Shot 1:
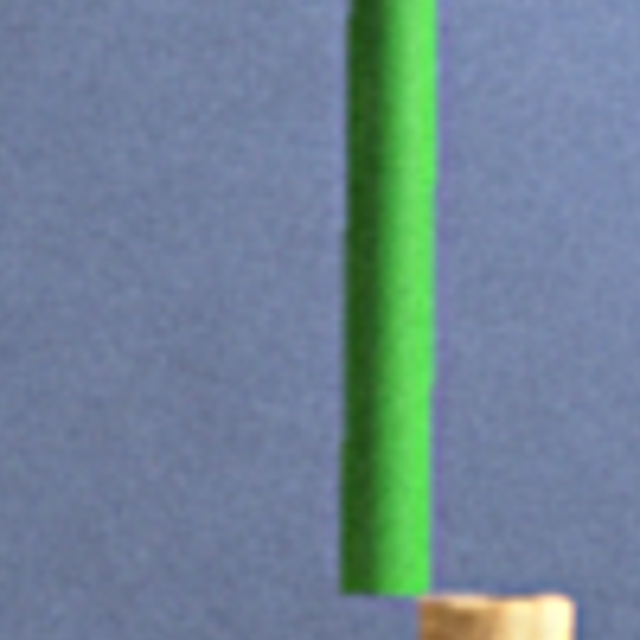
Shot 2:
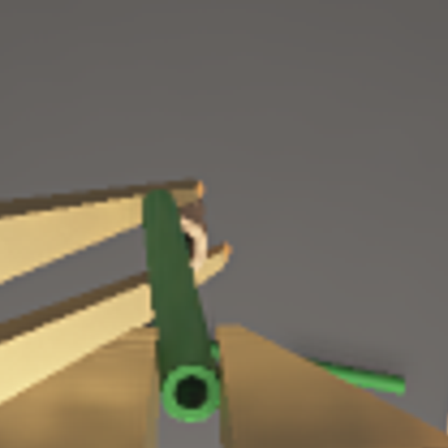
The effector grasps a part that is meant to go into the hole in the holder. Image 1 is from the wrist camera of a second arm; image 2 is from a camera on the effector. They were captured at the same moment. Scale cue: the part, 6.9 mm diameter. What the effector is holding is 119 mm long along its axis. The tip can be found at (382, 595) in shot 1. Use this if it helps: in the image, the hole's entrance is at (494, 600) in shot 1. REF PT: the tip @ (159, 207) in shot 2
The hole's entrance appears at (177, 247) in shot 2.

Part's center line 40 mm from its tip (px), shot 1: (390, 83)
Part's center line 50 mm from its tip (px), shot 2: (168, 262)
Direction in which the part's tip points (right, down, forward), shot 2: [-0.09, -0.25, 0.96]
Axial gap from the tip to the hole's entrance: 0.3 mm
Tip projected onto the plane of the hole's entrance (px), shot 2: (159, 207)
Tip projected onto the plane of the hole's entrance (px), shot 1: (382, 599)
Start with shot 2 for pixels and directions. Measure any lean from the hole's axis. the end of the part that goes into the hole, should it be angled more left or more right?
right
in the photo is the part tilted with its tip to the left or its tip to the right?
left
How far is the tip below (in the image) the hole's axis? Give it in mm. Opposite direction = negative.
-8.1
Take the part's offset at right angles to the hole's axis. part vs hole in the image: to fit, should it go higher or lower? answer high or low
low
